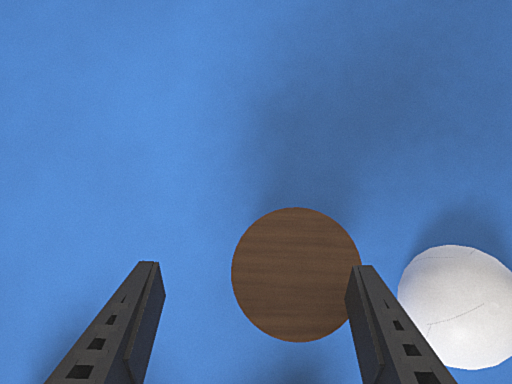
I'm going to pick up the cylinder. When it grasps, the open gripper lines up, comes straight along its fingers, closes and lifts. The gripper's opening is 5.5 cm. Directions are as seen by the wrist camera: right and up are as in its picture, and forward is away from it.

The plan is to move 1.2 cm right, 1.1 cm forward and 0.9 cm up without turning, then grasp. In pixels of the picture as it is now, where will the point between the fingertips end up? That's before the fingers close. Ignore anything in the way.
(291, 245)

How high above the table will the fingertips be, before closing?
4.5 cm

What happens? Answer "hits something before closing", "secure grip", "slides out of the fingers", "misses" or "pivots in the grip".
secure grip

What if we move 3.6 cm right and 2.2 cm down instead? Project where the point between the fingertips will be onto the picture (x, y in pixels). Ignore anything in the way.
(377, 353)
